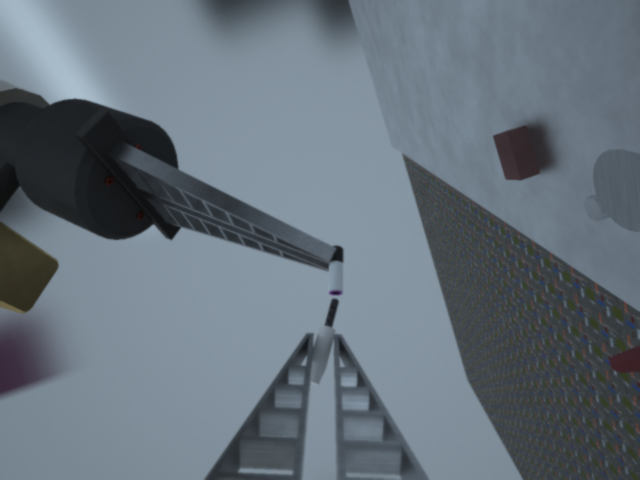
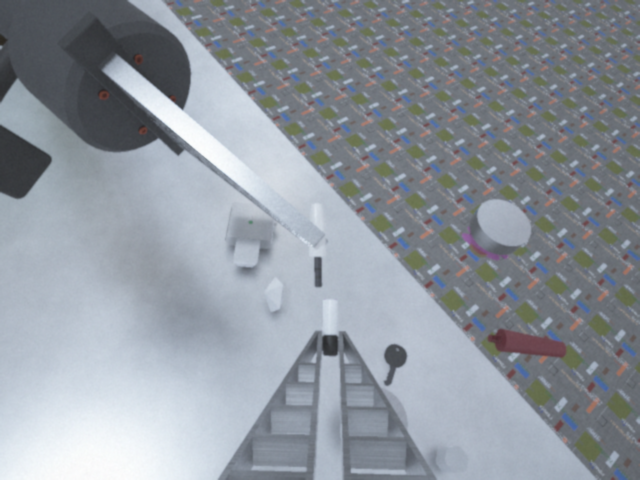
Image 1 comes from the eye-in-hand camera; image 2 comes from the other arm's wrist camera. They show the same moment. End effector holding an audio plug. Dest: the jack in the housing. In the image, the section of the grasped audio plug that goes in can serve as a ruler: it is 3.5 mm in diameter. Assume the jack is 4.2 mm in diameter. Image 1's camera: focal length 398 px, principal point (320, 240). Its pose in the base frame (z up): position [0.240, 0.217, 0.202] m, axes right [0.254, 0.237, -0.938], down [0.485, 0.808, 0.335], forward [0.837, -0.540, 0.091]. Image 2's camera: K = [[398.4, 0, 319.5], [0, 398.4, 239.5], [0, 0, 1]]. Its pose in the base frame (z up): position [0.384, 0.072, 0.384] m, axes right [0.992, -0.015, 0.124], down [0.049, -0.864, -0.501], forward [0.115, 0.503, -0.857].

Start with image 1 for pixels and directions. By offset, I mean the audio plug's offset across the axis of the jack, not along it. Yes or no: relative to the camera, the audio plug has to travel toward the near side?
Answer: No

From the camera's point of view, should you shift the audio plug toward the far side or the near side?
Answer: The far side

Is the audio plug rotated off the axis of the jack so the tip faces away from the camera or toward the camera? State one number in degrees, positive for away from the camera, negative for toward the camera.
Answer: 1

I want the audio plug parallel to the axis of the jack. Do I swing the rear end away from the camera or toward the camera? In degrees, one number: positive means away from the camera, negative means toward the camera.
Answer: 1

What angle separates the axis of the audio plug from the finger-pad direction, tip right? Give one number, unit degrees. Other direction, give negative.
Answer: 13

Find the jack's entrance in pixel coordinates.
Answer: (335, 293)

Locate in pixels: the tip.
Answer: (335, 299)

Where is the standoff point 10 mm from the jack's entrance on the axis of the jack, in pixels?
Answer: (335, 313)

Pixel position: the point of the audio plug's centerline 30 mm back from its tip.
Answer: (317, 365)

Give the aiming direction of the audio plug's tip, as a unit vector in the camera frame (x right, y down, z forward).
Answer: [0.26, -0.83, 0.48]

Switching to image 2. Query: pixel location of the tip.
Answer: (318, 287)

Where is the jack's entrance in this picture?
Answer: (330, 299)

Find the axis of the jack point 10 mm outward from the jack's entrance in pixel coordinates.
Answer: (331, 277)

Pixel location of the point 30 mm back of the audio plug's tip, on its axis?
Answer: (317, 220)

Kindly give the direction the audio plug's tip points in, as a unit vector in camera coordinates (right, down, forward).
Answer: [0.02, 1.00, -0.02]

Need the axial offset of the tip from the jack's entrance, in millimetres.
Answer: 5.4 mm

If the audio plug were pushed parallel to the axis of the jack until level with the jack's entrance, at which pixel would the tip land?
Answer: (318, 299)

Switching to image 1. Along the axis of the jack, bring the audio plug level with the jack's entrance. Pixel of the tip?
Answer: (335, 288)

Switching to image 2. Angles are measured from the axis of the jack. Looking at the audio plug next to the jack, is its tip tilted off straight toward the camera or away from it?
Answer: Its tip is tilted off away from the camera.

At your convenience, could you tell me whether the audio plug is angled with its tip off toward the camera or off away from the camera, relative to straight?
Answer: Away
